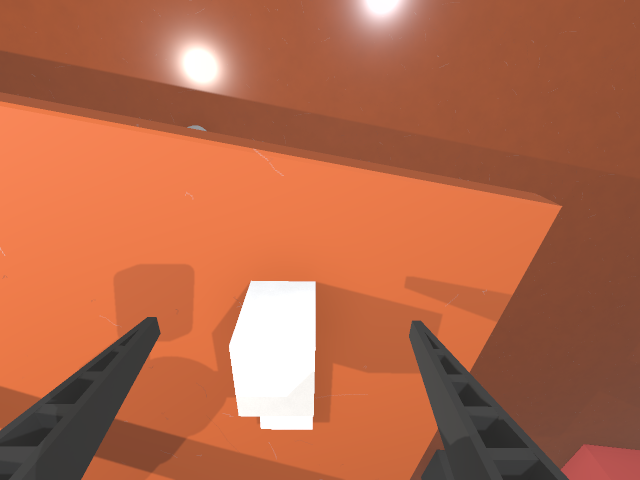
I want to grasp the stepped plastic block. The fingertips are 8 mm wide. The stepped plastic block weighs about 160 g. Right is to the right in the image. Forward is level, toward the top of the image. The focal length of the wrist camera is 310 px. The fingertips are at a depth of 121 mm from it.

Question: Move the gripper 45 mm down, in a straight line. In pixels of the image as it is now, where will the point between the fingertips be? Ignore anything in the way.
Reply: [293, 266]

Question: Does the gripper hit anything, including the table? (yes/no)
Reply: no

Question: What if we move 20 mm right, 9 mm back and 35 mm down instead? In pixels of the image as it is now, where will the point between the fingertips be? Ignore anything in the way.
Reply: [332, 291]

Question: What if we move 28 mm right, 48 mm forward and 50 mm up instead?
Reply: [408, 309]

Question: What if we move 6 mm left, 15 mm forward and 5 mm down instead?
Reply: [269, 286]

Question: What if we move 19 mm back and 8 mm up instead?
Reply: [286, 379]

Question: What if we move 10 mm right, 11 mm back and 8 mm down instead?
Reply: [312, 333]

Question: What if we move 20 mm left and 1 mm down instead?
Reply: [234, 326]

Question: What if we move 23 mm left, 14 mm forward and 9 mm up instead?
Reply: [215, 313]

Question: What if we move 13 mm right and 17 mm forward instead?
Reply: [318, 290]
